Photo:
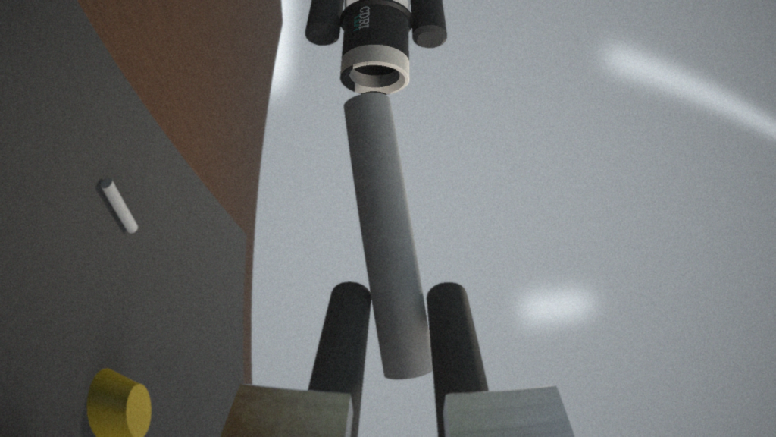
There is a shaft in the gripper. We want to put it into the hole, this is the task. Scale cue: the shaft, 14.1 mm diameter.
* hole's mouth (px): (374, 80)
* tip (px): (367, 103)
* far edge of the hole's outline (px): (374, 92)
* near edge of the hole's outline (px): (375, 67)
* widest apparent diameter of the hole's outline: 50 px
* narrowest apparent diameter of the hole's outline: 24 px
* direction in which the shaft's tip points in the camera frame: [-0.16, -0.98, 0.14]
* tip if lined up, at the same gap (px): (373, 104)
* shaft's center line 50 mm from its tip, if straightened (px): (363, 275)
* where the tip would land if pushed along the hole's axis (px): (367, 80)
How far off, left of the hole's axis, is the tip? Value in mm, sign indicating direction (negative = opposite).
2
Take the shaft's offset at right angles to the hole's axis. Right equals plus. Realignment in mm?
2 mm
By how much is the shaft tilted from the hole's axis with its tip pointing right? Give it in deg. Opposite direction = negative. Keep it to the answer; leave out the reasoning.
-9
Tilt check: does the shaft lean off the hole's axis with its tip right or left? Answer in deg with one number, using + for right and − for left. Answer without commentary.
-9
